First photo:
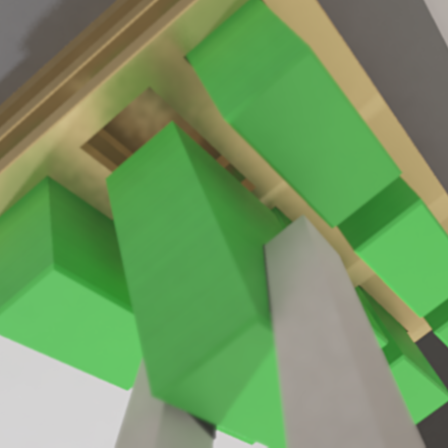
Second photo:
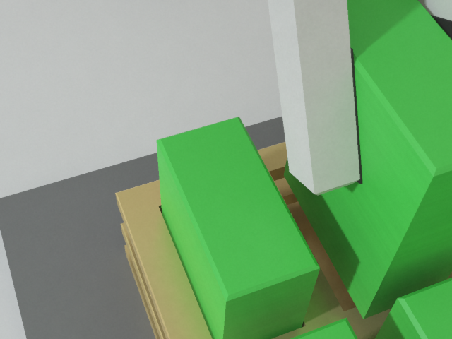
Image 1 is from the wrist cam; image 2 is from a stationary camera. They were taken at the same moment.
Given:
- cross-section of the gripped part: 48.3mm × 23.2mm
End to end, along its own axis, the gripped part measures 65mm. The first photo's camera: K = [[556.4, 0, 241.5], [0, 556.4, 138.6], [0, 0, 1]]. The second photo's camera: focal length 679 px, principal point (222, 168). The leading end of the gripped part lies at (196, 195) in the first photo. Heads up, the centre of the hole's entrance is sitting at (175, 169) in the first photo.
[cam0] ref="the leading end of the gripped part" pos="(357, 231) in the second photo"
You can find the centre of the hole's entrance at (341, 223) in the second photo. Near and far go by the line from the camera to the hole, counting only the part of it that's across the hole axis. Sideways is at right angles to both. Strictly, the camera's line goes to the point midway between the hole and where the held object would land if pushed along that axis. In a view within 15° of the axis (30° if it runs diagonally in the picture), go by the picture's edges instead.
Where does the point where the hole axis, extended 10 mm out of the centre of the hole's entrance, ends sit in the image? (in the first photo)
(183, 189)
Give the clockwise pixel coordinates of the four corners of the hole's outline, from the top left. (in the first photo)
(79, 147), (149, 86), (256, 187), (196, 236)
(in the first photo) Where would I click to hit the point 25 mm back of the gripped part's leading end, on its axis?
(221, 256)
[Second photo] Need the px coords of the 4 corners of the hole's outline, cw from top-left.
(269, 171), (339, 149), (422, 282), (343, 311)
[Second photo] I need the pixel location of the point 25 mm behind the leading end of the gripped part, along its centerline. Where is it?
(376, 180)
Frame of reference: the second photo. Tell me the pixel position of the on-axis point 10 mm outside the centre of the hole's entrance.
(347, 205)
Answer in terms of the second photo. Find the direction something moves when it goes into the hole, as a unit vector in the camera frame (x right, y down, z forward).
[-0.03, 0.59, 0.81]
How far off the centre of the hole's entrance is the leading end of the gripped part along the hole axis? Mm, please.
6.8 mm
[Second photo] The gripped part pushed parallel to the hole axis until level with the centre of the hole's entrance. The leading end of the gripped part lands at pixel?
(352, 243)
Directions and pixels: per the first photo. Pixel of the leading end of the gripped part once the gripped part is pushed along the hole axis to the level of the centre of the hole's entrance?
(190, 181)
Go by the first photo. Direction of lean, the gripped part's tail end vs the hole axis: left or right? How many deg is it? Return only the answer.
0 degrees
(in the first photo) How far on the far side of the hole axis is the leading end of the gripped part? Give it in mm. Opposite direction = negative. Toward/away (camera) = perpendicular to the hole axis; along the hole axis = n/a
6.4
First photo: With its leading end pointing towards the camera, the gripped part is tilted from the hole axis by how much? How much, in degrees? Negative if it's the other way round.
0
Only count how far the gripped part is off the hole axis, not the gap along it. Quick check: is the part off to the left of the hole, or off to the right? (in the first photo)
It's off to the right.
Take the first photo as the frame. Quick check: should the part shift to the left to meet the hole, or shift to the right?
It should shift to the left.
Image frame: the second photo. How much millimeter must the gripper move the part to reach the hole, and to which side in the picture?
4.8 mm to the left
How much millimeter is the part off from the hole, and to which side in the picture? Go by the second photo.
4.8 mm to the right
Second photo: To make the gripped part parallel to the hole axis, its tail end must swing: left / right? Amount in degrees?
0 degrees
